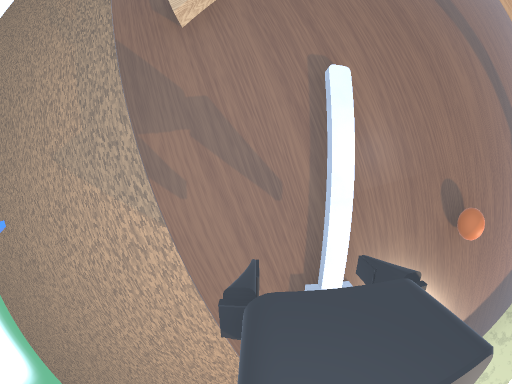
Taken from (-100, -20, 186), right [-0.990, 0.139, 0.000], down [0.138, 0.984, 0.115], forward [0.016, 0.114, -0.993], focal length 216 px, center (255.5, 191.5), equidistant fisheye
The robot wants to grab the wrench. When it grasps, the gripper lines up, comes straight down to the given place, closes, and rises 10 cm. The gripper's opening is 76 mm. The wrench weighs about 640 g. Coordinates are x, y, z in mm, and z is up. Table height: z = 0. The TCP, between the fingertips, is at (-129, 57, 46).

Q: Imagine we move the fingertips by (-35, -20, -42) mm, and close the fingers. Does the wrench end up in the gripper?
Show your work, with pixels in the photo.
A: Open fingertips: (295, 221) and (370, 219)
Their height above the table: 4 mm
Way in: clear.
The fingers overlap it by 9 mm from their tips.
Width at the pads: 21 mm
Once gripped, the pads press on it head-on.
Weight: about 640 g
Center of mass: (337, 220), 1 mm horizontally from the middle of where it's gripped
The pads can hold that.
Answer: Yes

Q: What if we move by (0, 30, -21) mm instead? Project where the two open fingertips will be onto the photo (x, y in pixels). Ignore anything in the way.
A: (263, 287) and (346, 283)

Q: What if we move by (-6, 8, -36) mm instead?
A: (266, 257) and (346, 254)

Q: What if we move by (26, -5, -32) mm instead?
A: (227, 250) and (315, 250)
